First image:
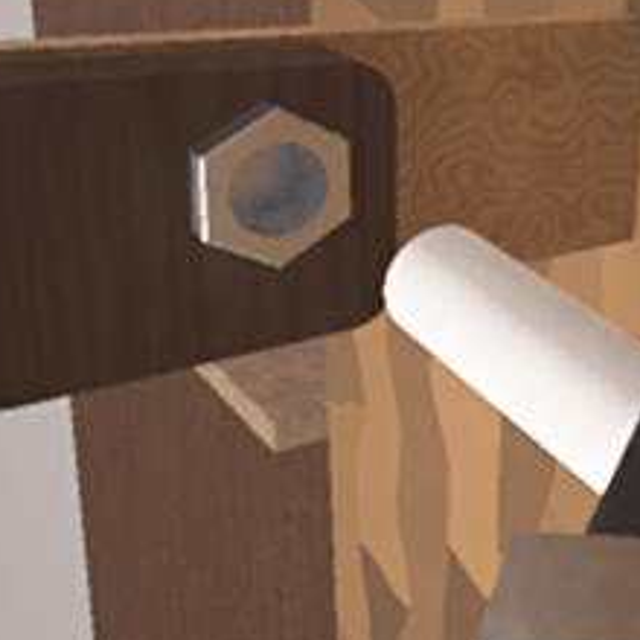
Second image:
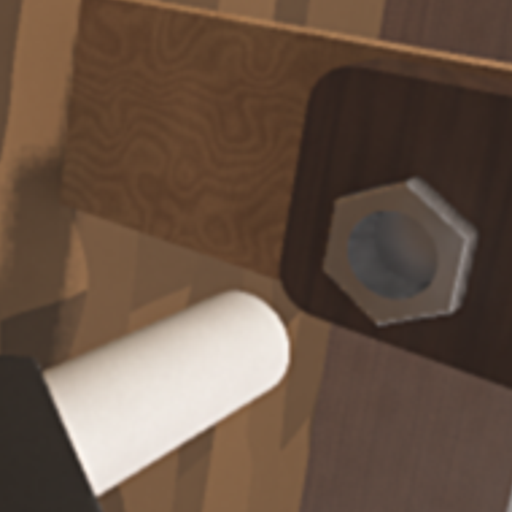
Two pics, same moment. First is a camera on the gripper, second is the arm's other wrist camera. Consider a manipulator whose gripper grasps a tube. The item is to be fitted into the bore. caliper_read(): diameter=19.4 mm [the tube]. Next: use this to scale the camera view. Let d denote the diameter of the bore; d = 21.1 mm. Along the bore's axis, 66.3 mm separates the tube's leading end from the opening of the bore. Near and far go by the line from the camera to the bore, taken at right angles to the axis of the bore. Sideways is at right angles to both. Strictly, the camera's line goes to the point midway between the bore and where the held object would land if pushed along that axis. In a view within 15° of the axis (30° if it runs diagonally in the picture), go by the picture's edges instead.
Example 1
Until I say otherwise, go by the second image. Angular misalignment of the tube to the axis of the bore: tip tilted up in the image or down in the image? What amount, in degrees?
down, 1.3°
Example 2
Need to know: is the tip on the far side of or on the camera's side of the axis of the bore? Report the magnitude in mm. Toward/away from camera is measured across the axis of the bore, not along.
far side, 4 mm
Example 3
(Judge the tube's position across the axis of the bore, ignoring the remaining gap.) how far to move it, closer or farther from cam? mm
closer, 4 mm
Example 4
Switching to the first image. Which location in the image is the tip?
[439, 279]
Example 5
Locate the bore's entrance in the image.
[279, 189]
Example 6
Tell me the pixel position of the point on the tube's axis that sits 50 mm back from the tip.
[610, 406]
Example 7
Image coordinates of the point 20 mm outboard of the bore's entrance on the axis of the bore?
[317, 217]
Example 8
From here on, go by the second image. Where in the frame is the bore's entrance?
[391, 255]
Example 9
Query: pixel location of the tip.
[240, 342]
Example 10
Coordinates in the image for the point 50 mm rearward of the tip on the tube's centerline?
[79, 427]
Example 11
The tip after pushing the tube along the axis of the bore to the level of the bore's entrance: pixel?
[378, 262]
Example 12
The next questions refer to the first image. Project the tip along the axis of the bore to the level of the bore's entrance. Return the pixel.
[291, 176]
